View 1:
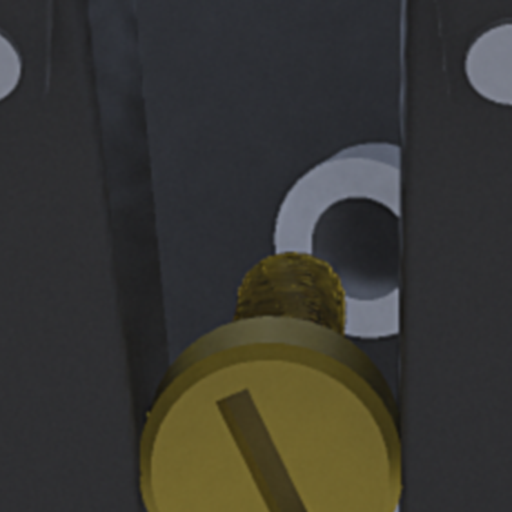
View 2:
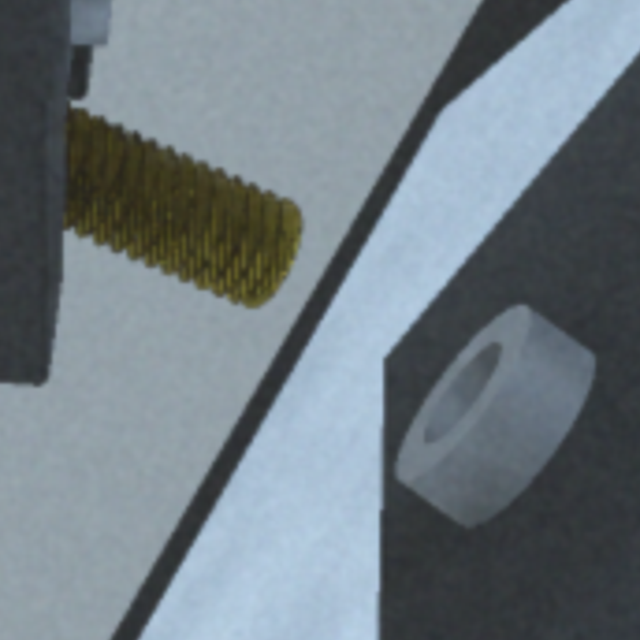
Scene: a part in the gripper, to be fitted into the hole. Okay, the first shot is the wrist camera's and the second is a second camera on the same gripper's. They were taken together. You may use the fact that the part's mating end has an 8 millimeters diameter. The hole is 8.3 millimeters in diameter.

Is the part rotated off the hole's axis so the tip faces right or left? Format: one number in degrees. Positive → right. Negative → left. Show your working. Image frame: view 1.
Tip at x=292, y=303
30 mm back along its center line: x=274, y=440
If it were straight, that would be at x=119, y=438
The difference has a component of 146.2 px right
At about 15.62 px/mm, that's 146.2 / 15.62 = 9.4 mm
Its rear end leans asin(9.4 / 30) = 18° that way, so its tip points left
Answer: -18
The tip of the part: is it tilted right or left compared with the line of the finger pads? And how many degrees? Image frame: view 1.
0 degrees
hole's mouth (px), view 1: x=361, y=248
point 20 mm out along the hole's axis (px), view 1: x=270, y=320
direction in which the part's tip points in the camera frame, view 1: [0.00, -0.36, 0.93]
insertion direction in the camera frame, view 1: [0.31, -0.35, 0.88]
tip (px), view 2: x=273, y=256
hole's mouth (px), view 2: x=462, y=392
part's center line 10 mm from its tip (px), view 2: x=141, y=199
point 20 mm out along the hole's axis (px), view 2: x=218, y=217
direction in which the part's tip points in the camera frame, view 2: [0.89, 0.38, 0.27]
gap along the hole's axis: 15.5 mm
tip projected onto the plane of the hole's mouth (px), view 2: x=462, y=392
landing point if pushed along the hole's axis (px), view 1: x=361, y=249
